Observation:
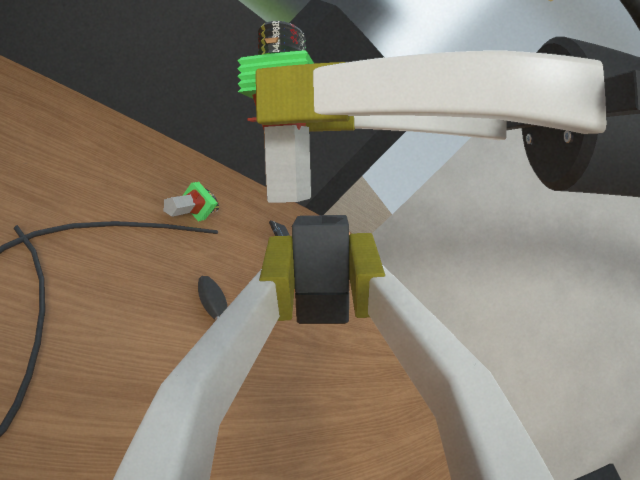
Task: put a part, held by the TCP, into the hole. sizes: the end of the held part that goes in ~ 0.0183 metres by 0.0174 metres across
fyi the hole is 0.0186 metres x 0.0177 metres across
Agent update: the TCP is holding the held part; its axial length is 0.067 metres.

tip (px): [286, 199]
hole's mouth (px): [321, 219]
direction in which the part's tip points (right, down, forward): [0.03, 0.97, 0.24]
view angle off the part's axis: 83 degrees
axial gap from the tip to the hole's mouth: 8.3 mm
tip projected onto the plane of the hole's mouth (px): [287, 220]

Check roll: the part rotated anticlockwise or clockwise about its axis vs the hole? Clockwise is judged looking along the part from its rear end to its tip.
clockwise
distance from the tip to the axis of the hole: 13.2 mm
